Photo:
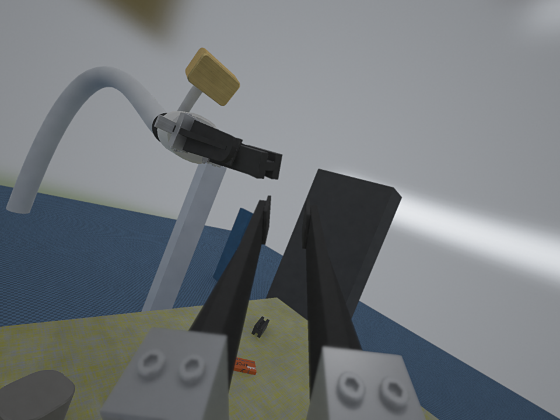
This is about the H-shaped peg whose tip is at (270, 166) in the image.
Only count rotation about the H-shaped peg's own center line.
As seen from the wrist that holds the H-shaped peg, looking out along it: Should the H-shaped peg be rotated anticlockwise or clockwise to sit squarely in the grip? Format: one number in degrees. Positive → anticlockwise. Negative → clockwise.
18
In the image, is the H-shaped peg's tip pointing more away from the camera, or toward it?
toward
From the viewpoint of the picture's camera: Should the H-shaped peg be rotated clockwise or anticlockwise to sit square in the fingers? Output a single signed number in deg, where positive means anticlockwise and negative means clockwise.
-18
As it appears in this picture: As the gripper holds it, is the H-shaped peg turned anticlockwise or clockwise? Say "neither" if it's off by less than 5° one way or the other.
anticlockwise
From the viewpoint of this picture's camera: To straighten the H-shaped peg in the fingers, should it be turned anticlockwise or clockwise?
clockwise
